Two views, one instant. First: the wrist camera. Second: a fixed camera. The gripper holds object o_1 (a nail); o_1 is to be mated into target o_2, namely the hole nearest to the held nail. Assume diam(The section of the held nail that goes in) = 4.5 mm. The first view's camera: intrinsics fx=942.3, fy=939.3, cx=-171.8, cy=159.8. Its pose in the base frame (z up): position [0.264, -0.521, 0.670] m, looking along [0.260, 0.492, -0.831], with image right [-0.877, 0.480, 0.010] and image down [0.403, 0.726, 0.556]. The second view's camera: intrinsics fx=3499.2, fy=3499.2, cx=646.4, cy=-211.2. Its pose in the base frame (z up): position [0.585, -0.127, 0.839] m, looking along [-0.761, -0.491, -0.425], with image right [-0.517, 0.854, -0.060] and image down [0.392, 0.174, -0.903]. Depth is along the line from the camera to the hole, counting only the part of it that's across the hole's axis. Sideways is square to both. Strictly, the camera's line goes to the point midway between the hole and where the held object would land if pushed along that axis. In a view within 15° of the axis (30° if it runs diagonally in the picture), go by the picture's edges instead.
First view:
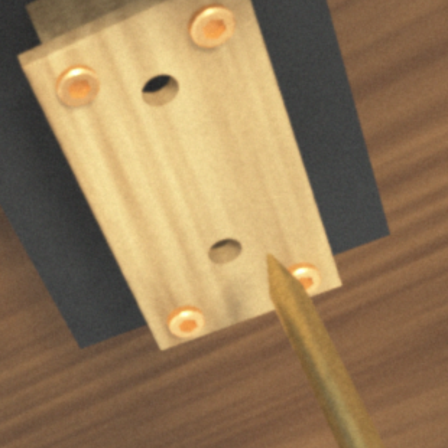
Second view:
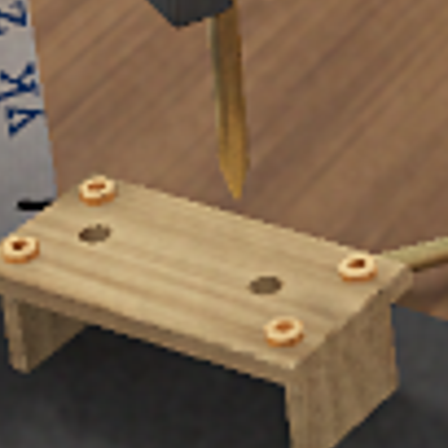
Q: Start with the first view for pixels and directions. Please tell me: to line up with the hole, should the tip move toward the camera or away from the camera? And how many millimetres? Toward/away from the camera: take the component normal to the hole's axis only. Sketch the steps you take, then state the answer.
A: The first view: tip at (268,254), hole at (225,251)
The second view: tip at (237,199), hole at (265,285)
Let g be the gap along the axis, d the offset away from the first view's camera, and s the offset to the right in the first view
s ≈ 4.9 mm
In the first view it looks 2.8 mm out along the axis: 0.7 g + 0.71 d - 0.02 s = 2.8
In the second view it looks 13.1 mm out along the axis: 0.84 g - 0.3 d + 0.44 s = 13.1
Solving: g = 10.7 mm, d = -6.5 mm
=> Away, 6.5 mm
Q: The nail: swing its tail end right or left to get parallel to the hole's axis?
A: Right
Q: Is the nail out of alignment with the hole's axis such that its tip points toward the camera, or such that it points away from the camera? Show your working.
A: Tip at (268,254)
20 mm back along its center line: (327,376)
If it were straight, that would be at (335,361)
The difference has a component of 11.6 px away from the camera
At about 5.5 px/mm, that's 11.6 / 5.5 = 2.1 mm
Its tail end leans asin(2.1 / 20) = 6° that way, so its tip points toward the camera
=> Toward
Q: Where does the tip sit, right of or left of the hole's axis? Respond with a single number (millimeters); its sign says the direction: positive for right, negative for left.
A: 4.9
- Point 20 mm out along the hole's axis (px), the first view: (278,346)
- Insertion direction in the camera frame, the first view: [-0.01, -0.56, 0.83]
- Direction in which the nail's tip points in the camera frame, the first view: [0.00, -0.66, 0.75]
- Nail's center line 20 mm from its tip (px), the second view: (228,89)
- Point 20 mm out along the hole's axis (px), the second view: (250,168)
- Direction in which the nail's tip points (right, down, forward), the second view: [0.00, 0.85, 0.53]
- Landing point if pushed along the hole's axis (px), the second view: (244,260)
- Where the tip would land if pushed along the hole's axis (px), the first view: (240,208)
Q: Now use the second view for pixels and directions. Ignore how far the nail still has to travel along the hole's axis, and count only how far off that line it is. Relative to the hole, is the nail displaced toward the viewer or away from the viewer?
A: Away from the viewer
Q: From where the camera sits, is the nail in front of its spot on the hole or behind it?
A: behind
